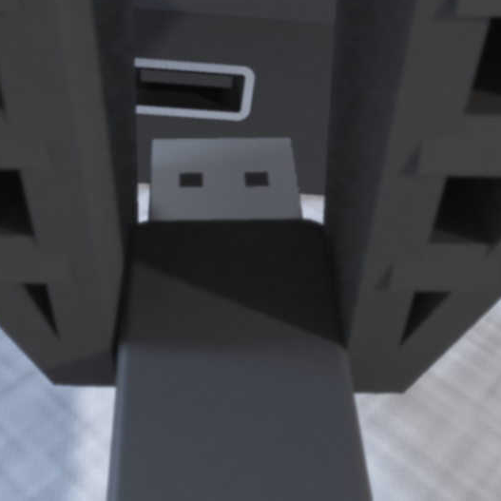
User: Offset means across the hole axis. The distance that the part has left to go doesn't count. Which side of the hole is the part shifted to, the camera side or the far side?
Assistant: The camera side, 3 mm.
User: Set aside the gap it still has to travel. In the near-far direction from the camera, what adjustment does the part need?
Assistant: Move it farther from the camera.
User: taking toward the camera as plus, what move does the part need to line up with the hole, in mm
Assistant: -3 mm
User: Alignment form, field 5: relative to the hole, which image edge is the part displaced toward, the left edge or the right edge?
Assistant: Right edge
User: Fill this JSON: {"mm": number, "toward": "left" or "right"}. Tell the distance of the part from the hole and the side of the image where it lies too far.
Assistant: {"mm": 4, "toward": "right"}
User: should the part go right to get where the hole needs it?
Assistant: no
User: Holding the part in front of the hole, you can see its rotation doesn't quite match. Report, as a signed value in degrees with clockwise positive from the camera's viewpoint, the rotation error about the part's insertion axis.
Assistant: -5 degrees
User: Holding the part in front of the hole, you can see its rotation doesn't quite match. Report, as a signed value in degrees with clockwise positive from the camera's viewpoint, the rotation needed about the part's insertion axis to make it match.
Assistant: +5 degrees
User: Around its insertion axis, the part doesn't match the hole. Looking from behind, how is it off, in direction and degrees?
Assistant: Counter-clockwise by 5°
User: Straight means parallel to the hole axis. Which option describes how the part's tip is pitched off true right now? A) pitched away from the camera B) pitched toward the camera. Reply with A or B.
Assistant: B
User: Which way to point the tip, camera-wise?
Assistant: Away from the camera.
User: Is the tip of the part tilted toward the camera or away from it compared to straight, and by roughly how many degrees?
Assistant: Toward the camera, 2°
